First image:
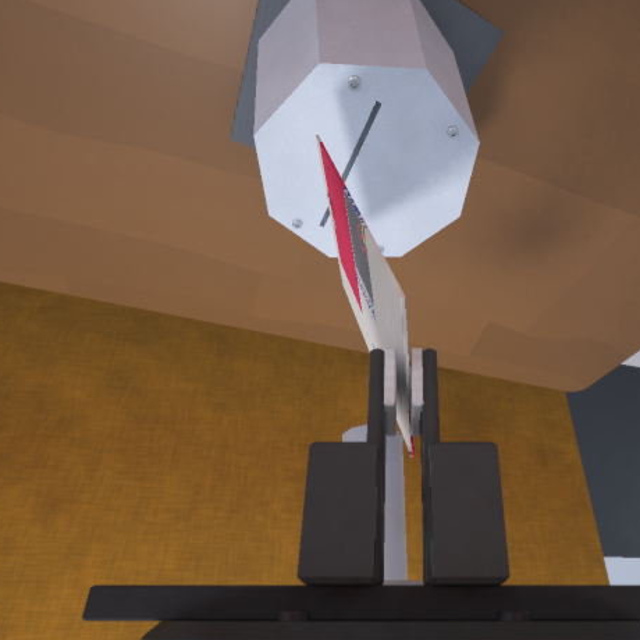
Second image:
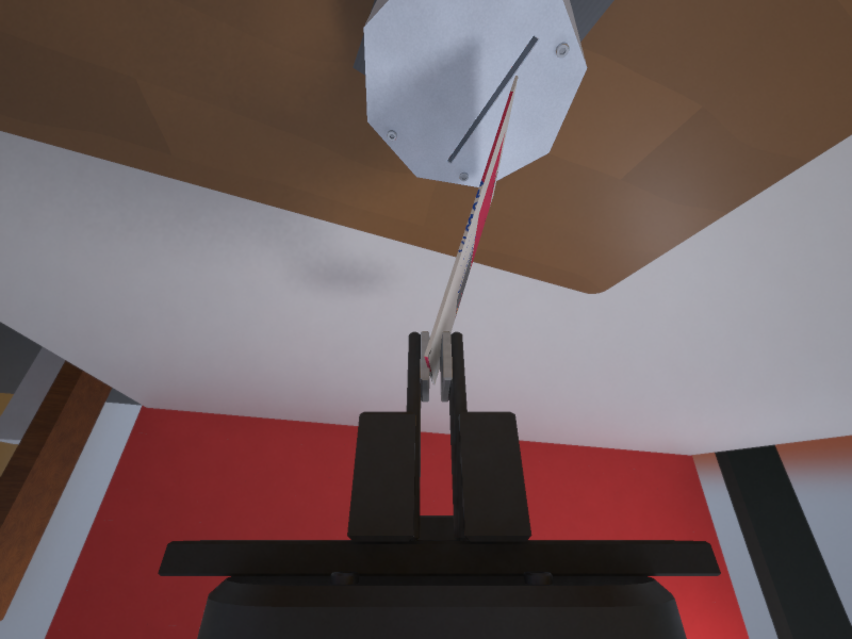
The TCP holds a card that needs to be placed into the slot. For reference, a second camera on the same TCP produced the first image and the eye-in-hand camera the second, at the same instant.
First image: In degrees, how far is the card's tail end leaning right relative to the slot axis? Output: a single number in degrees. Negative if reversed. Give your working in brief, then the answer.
Tip at (332, 219)
50 mm back along its center line: (369, 302)
If it were straight, that would be at (339, 338)
The difference has a component of 31.9 px right
At about 3.46 px/mm, that's 31.9 / 3.46 = 9.2 mm
Its tail end leans asin(9.2 / 50) = 11° that way, so its tip points left
So: 11
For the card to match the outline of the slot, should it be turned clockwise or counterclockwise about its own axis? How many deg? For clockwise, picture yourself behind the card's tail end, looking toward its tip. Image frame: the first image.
29° clockwise
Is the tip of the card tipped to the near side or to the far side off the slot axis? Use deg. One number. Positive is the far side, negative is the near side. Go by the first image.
15
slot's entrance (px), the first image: (347, 172)
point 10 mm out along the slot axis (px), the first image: (348, 190)
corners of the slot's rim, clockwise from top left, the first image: (376, 102), (381, 105), (324, 226), (319, 225)
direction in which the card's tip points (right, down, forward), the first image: [-0.31, -0.72, 0.62]
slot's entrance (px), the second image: (485, 109)
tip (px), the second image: (502, 147)
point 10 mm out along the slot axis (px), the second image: (485, 124)
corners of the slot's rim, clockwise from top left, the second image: (532, 37), (537, 40), (451, 162), (447, 160)
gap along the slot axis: 23.9 mm
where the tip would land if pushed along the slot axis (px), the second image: (502, 111)
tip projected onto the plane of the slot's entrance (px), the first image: (329, 173)
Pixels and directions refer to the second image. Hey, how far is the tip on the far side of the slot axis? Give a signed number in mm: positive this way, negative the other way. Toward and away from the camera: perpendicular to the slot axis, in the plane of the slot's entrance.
1.0
